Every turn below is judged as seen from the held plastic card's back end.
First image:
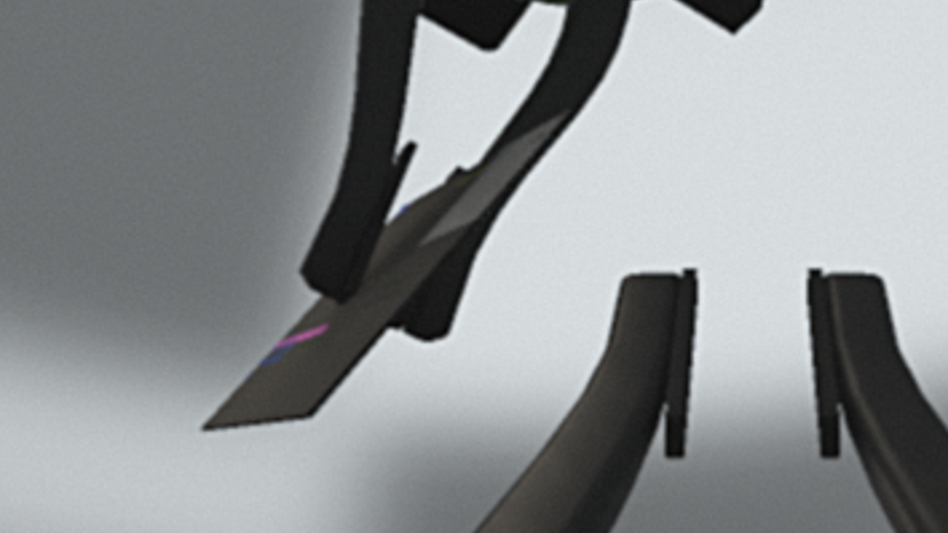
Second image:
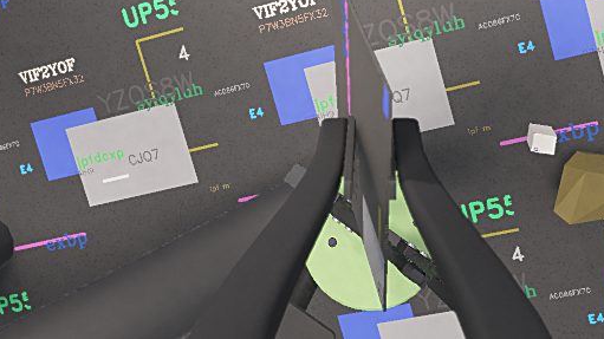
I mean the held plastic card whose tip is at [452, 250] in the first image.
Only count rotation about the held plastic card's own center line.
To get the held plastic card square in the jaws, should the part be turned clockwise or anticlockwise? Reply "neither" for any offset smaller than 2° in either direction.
Clockwise
